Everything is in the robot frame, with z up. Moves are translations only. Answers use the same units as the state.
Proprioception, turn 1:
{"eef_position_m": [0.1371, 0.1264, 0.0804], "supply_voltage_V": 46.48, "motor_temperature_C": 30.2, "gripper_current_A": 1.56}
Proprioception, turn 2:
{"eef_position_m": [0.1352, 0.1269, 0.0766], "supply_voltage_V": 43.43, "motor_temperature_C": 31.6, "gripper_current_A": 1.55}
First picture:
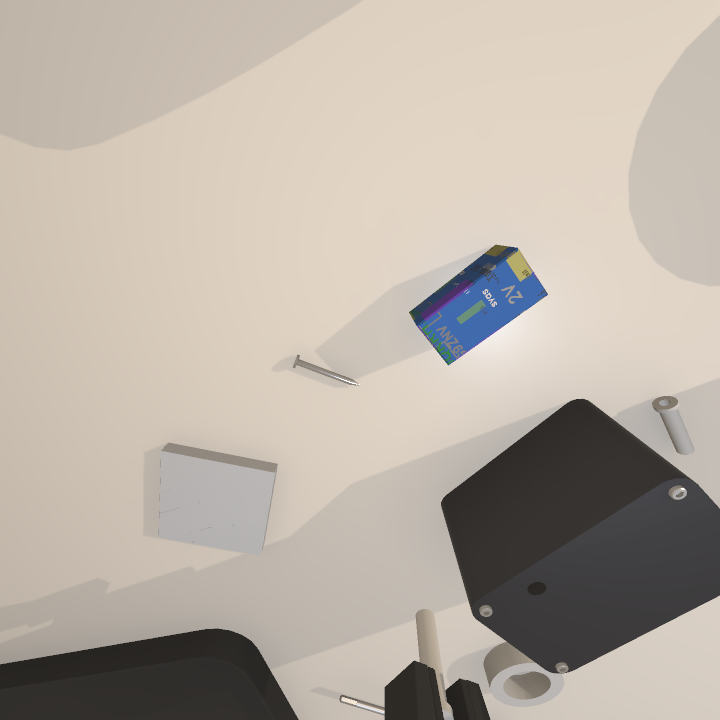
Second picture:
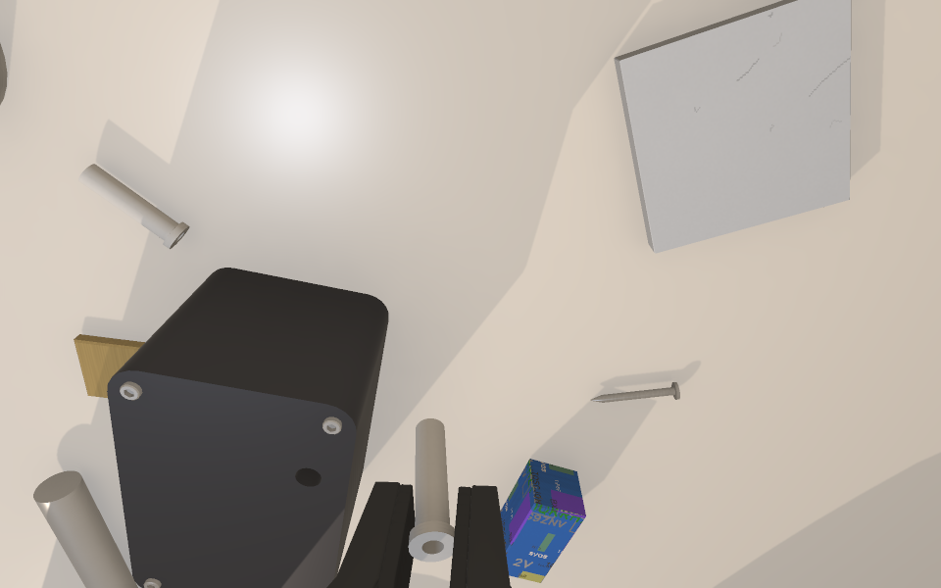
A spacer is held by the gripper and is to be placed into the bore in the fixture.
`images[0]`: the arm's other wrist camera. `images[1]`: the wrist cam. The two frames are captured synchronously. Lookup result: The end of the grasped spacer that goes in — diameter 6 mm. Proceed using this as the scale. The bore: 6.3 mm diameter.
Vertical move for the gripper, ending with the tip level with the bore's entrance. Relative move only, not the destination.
[0.0000, 0.0000, -0.0072]
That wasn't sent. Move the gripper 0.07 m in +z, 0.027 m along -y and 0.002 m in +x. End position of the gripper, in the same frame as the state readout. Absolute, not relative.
[0.1372, 0.0999, 0.1466]
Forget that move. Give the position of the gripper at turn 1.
[0.1371, 0.1264, 0.0804]
